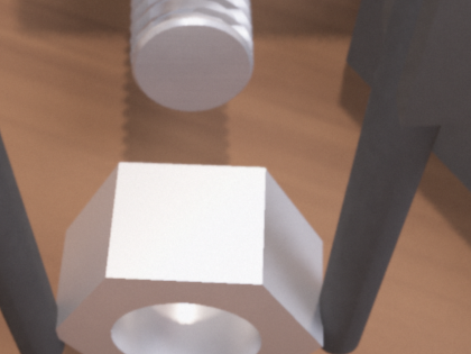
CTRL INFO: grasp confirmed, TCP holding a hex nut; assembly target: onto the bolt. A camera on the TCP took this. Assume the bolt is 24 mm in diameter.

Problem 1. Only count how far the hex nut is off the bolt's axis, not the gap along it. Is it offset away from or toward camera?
Away

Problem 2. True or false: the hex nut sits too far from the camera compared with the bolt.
True

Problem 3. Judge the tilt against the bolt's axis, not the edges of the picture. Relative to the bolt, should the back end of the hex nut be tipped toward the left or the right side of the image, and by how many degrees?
Toward the right side, 4.4 degrees

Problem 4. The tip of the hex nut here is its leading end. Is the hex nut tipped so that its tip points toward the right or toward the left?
Its tip points toward the right.
